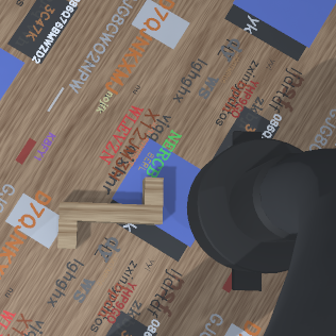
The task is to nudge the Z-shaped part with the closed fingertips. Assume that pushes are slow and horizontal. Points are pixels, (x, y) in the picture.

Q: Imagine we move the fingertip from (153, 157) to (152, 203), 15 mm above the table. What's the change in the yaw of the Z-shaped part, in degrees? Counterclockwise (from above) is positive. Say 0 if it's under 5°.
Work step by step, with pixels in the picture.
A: In the picture, it goes mostly down.
The center of mass is at (110, 213).
The push's line passes right of the center of mass.
Pushing down, right of the center of mass, turns it clockwise.
Answer: -20
